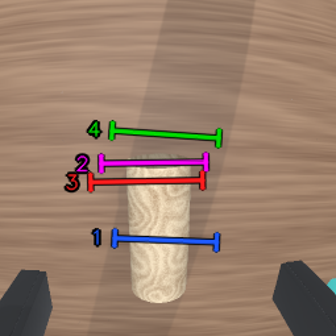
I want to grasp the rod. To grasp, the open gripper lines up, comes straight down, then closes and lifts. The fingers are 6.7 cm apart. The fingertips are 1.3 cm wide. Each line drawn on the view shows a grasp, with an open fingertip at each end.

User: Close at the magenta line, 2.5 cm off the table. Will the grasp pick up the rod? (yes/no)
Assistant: yes
